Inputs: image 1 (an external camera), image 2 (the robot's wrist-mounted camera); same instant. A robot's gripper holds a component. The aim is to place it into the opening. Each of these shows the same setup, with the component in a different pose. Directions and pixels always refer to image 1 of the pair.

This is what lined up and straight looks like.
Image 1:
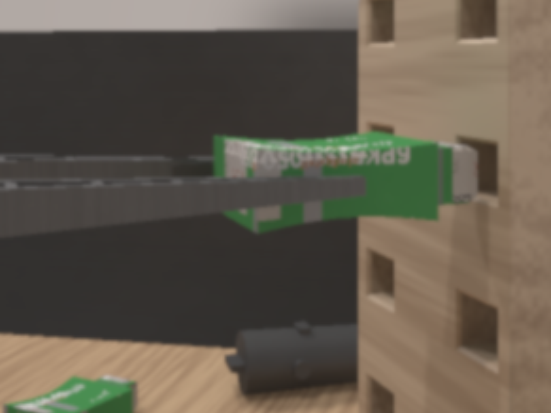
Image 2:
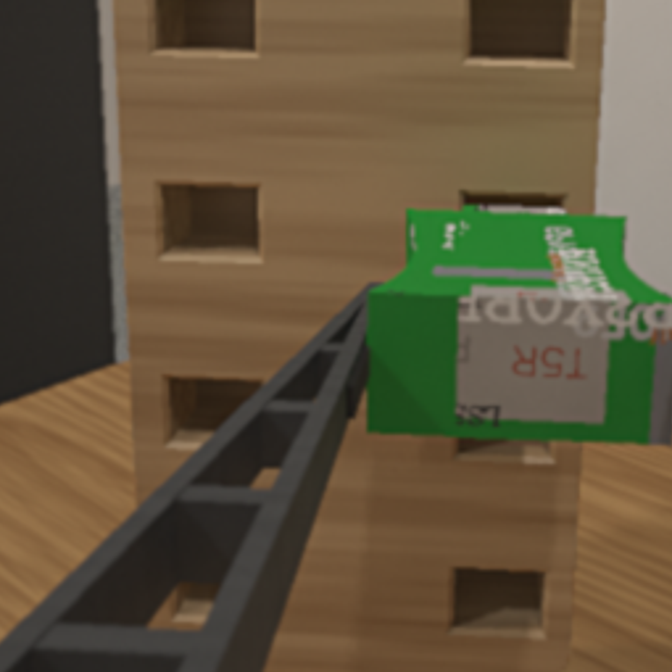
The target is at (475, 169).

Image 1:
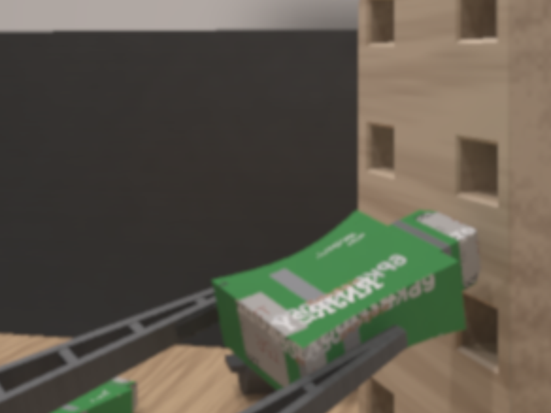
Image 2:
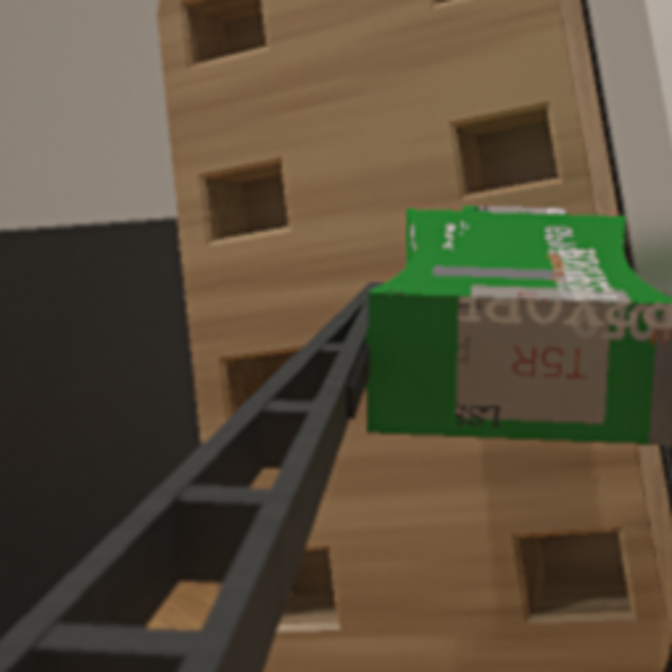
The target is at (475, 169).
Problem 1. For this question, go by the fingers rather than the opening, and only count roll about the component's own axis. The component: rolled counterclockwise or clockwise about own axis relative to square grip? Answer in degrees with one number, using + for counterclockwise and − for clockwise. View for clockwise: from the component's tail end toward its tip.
0
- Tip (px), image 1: (457, 239)
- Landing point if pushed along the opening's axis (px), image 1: (476, 238)
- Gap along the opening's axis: 5 mm

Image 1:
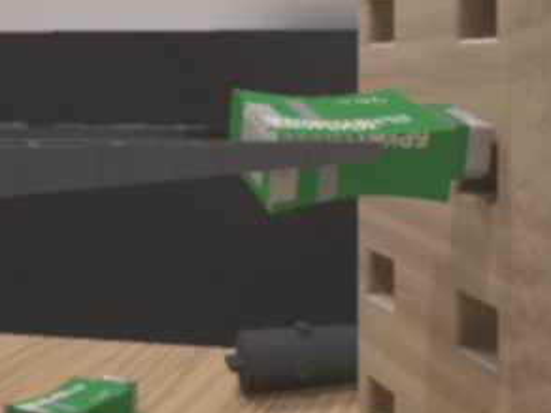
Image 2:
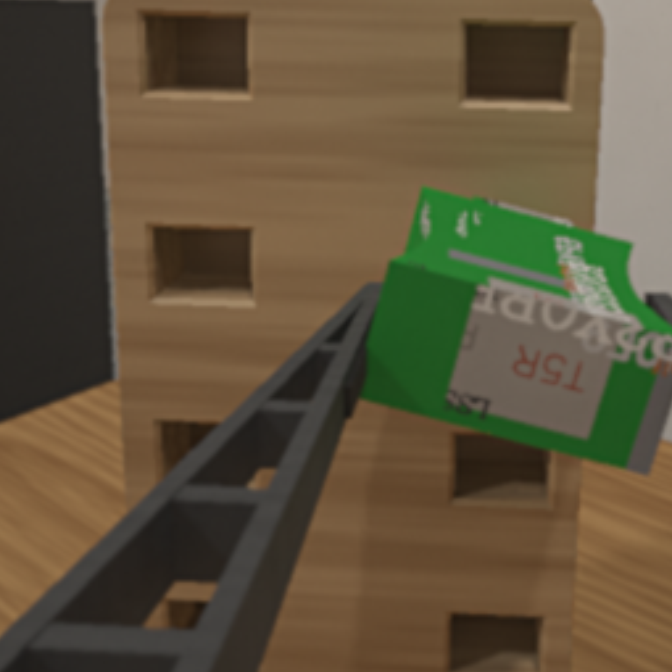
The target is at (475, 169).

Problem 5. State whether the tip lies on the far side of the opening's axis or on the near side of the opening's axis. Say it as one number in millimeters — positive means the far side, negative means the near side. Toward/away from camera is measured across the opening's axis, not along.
-1

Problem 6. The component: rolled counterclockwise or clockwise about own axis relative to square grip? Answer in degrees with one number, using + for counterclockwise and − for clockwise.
-14
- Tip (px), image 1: (475, 139)
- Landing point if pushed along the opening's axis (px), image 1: (476, 139)
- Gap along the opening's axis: 0 mm
